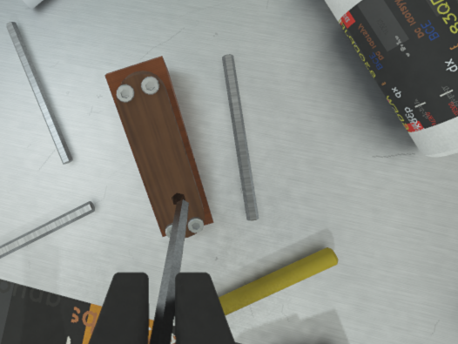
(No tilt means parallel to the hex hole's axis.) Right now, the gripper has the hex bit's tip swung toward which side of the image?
Right
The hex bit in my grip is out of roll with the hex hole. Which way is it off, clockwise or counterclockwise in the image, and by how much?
Clockwise, by 18°.
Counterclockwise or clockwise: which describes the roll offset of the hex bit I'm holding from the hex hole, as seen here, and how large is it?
Clockwise, 18°.
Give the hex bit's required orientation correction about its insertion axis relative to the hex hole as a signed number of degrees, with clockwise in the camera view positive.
-18°
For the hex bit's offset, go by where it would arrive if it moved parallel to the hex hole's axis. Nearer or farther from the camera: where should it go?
farther
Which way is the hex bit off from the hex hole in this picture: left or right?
right
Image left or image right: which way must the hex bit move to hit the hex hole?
Image left
